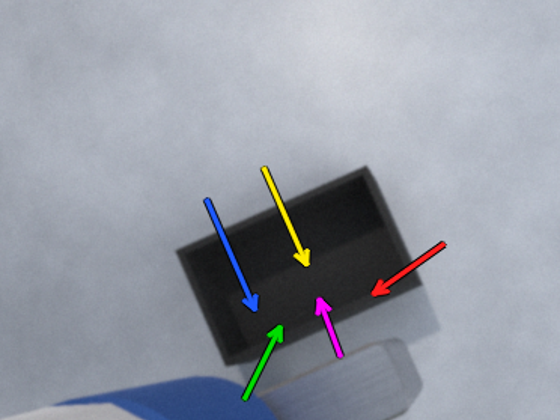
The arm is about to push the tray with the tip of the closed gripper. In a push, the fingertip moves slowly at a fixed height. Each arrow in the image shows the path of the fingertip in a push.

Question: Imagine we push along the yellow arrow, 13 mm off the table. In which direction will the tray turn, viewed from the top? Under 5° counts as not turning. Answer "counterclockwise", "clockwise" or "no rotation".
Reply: no rotation
